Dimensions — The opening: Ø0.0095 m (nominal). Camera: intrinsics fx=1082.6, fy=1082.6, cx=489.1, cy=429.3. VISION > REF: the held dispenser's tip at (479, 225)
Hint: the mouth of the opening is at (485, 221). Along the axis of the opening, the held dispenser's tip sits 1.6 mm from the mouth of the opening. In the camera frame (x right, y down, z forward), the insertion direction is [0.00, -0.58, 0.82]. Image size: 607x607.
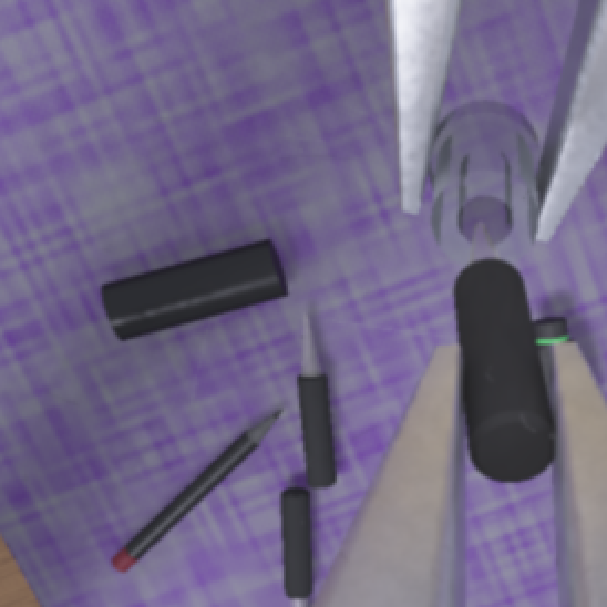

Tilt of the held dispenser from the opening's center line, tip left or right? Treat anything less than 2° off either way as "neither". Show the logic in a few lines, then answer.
Tip at (479, 225)
50 mm back along its center line: (503, 385)
If it were straight, that would be at (478, 386)
The difference has a component of 25.7 px right
At about 7.56 px/mm, that's 25.7 / 7.56 = 3.4 mm
Its back end leans asin(3.4 / 50) = 4° that way, so its tip points left
=> left
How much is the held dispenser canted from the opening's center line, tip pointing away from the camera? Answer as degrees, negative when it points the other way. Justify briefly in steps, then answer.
Tip at (479, 225)
50 mm back along its center line: (503, 385)
If it were straight, that would be at (478, 386)
The difference has a component of 0.2 px toward the camera
At about 6.34 px/mm, that's 0.2 / 6.34 = 0.0 mm
Its back end leans asin(0.0 / 50) = 0° that way
=> 0
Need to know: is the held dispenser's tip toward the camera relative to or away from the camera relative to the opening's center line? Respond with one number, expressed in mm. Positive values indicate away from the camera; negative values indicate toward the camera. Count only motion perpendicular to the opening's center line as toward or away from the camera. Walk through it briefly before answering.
Tip at (479, 225), opening at (485, 221)
Gap along the axis ≈ 1.6 mm
Pushed straight in, it lands at (479, 221)
Its miss has a component of 0.1 px toward the camera
Scale that way ≈ 5.41 px/mm
Offset = 0.1 / 5.41 = 0.0 mm
=> 0.0
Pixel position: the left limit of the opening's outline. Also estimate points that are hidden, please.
(457, 221)
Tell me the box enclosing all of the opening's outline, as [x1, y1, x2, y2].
[457, 195, 512, 246]
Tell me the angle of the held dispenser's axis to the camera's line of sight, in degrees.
25°
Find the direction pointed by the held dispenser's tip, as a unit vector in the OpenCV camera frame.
[-0.07, -0.58, 0.81]
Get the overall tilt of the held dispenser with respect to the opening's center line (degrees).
4°
